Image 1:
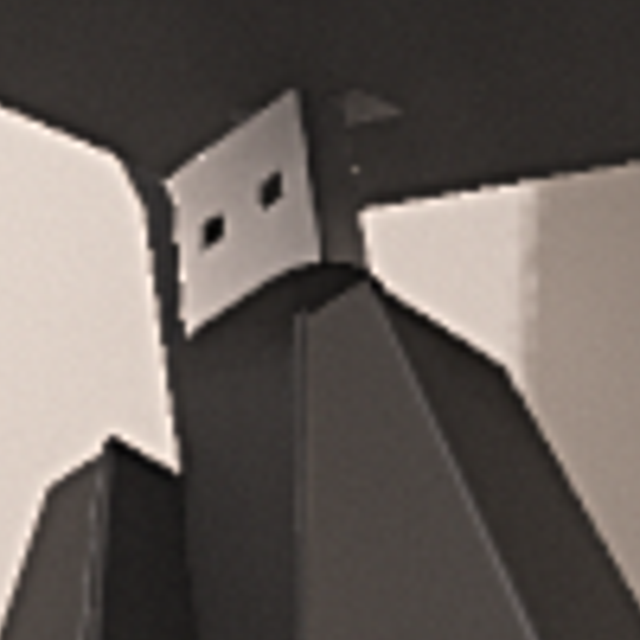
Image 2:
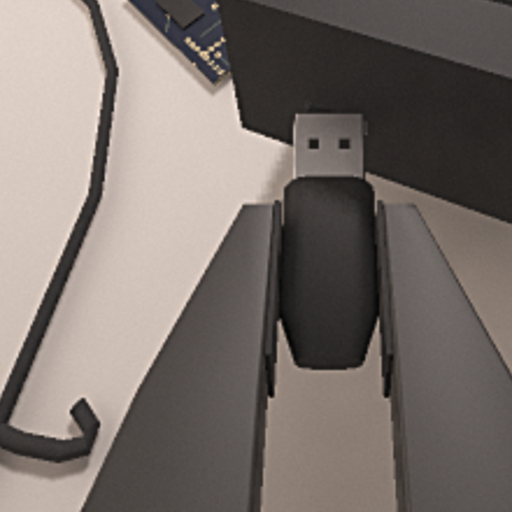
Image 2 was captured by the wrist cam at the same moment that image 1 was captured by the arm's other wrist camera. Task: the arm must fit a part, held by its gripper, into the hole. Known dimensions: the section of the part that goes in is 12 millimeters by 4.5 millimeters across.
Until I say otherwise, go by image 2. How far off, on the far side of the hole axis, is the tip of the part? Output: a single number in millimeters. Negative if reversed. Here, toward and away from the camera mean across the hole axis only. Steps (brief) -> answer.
Image 2: tip at x=328, y=119, hole at x=336, y=117
Image 1: tip at x=257, y=140, hole at x=313, y=114
Let g be the gap along the axis, d the offset away from image 2's camera, and s the offset to the right in image 2
s ≈ -1.1 mm
In image 2 it looks 0.8 mm out along the axis: 0.88 g + 0.47 d = 0.8
In image 1 it looks -3.4 mm across the axis (right is positive): 0.59 d + 0.81 s = -3.4
Solving: g = 3.2 mm, d = -4.3 mm
Answer: -4.3
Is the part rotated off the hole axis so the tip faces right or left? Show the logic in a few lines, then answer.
Tip at x=328, y=119
30 mm back along its center line: x=328, y=310
If it were straight, that would be at x=256, y=294
The difference has a component of 73.8 px right
At about 6.89 px/mm, that's 73.8 / 6.89 = 10.7 mm
Its rear end leans asin(10.7 / 30) = 21° that way, so its tip points left
Answer: left
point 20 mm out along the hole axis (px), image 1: x=268, y=445
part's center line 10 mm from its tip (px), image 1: x=275, y=288
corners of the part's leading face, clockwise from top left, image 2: x=295, y=112, x=362, y=112, x=362, y=125, x=295, y=125
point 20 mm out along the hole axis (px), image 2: x=293, y=222
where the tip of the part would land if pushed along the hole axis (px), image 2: x=335, y=104
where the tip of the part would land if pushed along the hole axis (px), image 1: x=264, y=91
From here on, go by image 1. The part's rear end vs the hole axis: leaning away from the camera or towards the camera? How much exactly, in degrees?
16° towards
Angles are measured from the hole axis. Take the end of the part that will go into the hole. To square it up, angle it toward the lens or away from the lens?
Toward the lens
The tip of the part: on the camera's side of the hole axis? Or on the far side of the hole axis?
camera's side
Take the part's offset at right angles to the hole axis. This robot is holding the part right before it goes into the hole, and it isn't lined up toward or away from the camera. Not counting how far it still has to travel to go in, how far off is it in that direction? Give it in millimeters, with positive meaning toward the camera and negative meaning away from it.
+2.8 mm
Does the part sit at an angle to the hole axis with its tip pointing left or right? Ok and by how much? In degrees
14° left
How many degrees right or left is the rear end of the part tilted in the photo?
14° right.
